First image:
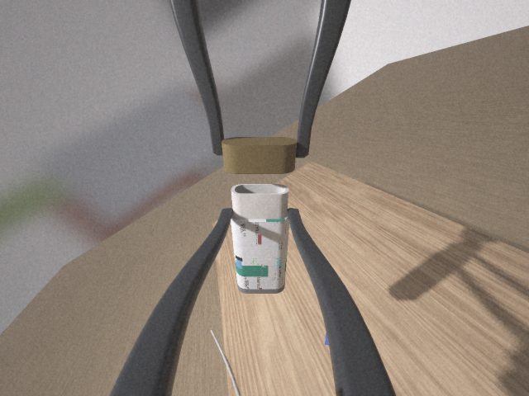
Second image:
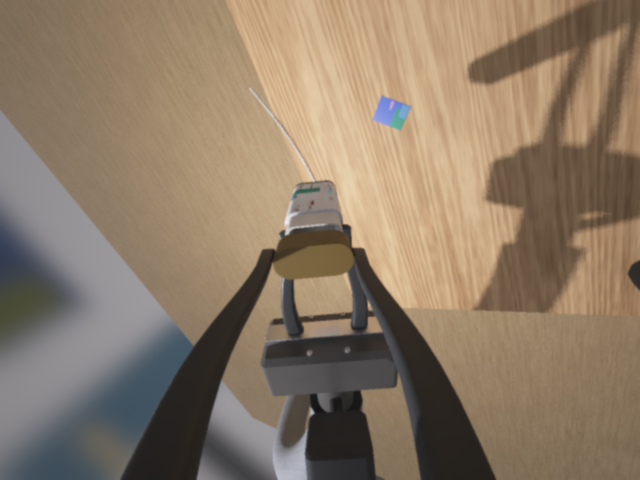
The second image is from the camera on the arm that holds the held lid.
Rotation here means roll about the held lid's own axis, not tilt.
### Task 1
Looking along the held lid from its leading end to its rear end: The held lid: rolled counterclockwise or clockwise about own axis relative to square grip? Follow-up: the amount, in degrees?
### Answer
5° clockwise
